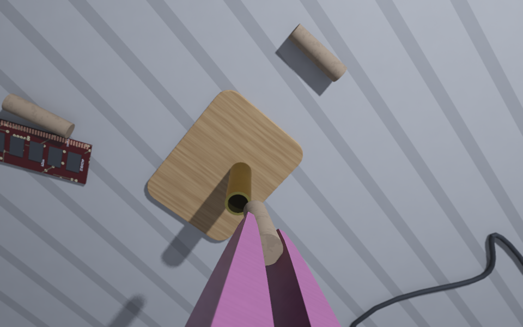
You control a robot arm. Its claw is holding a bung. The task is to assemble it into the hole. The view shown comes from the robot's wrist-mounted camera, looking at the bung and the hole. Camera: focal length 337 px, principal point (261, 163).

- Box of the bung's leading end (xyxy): [243, 200, 266, 221]
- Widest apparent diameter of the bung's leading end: 23 px
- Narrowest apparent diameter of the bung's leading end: 22 px
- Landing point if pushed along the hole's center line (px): (254, 182)
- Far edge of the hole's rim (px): (237, 213)
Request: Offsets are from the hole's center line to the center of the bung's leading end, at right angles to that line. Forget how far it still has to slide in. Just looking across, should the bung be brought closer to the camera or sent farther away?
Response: farther away
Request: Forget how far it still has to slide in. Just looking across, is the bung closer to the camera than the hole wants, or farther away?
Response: closer
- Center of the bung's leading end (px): (254, 211)
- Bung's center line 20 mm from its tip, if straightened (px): (255, 231)
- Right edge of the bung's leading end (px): (266, 211)
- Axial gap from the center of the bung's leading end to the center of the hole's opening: 37.3 mm
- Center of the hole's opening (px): (238, 203)
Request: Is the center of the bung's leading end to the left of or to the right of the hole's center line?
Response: Right
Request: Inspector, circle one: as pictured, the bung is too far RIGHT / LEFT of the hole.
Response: Right
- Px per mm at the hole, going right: 1.6
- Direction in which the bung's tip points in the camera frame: [-0.12, -0.21, 0.97]
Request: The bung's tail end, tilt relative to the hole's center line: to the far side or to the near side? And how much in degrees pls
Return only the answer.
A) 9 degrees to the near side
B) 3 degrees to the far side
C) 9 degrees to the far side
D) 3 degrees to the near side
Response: A
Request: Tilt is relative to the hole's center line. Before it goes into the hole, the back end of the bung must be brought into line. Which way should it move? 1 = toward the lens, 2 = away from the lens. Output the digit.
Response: 2
